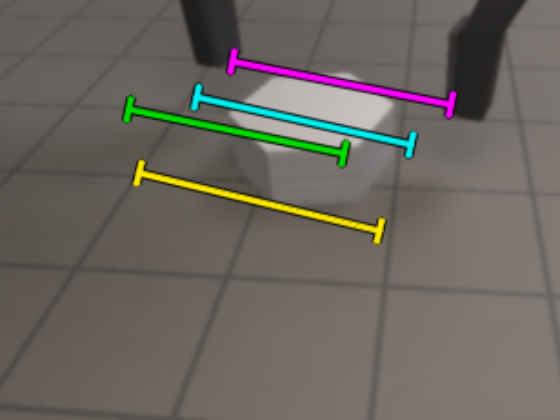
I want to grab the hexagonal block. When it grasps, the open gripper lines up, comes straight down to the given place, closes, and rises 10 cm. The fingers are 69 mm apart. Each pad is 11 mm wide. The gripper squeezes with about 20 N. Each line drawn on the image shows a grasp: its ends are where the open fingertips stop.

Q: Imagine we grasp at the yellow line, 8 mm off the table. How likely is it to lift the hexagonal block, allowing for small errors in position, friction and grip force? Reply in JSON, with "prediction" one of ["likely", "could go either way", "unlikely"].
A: {"prediction": "unlikely"}
